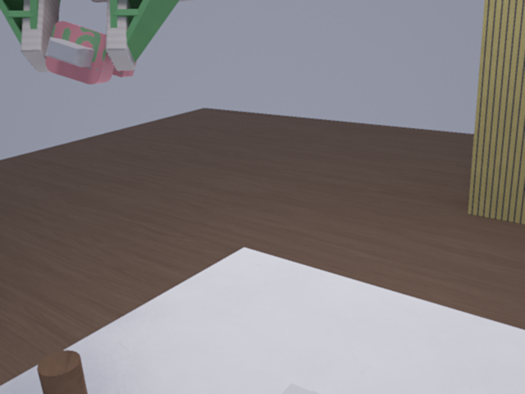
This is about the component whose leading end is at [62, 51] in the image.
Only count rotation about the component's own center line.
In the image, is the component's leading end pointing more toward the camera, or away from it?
Toward
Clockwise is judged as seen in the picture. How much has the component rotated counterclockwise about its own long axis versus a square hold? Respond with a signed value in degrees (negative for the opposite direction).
-19
